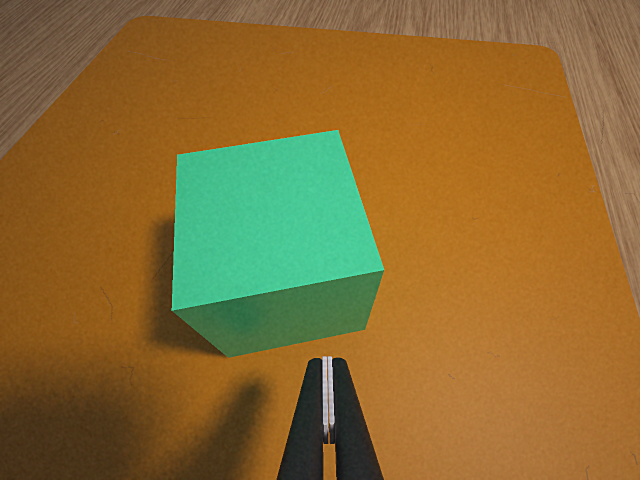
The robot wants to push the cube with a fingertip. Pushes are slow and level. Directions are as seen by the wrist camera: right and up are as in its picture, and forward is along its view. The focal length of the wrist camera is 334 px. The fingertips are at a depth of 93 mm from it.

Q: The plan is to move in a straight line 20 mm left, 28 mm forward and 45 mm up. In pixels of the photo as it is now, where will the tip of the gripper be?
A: (270, 212)

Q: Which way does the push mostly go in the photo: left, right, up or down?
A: up

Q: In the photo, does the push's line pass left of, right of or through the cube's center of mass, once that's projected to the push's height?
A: Through it

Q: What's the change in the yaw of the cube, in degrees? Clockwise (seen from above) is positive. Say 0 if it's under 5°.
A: 0
